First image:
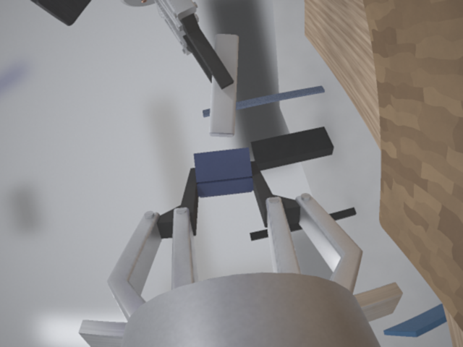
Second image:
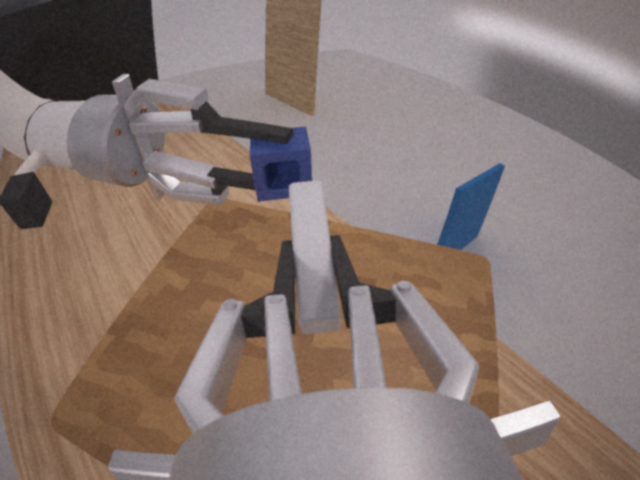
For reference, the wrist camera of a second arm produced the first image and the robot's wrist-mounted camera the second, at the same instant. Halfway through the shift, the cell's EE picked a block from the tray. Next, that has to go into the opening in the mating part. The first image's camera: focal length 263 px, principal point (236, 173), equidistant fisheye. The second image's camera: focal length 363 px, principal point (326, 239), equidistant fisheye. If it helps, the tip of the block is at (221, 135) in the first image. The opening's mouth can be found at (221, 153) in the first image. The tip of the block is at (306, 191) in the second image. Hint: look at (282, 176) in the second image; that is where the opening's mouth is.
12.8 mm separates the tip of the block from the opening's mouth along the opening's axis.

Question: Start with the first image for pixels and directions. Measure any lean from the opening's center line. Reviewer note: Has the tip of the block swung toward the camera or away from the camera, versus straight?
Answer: The tip has swung 2° away from the camera.
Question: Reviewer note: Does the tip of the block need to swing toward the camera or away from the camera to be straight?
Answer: The tip needs to swing 2° toward the camera.
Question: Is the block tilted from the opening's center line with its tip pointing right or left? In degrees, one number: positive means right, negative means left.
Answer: -9
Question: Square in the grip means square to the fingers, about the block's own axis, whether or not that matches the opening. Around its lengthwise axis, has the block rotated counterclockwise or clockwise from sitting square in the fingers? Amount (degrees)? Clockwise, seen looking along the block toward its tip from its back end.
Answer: 0°
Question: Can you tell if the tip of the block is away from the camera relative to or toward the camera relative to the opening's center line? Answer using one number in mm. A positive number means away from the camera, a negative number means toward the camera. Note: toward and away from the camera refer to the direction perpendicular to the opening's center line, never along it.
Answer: 11.1
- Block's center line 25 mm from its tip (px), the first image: (223, 99)
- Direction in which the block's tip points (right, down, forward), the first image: [-0.04, 1.00, 0.01]
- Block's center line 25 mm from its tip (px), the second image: (310, 232)
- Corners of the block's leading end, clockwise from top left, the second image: (289, 183), (320, 180), (321, 199), (292, 202)
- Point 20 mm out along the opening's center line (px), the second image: (285, 201)
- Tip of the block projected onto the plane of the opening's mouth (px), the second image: (303, 176)
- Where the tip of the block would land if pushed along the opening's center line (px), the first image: (223, 154)
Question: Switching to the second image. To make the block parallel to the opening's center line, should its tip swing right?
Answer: No
